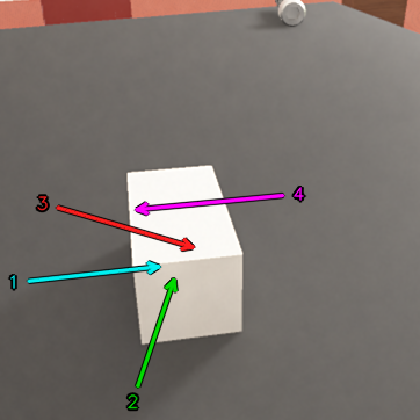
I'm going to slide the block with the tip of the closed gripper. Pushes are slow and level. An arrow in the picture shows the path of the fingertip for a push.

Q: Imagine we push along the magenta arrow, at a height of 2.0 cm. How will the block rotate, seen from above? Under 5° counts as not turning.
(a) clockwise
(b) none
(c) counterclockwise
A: c

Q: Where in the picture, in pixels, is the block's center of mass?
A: (180, 245)

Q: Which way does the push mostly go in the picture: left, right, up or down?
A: left

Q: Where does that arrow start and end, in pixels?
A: From (282, 195) to (137, 209)
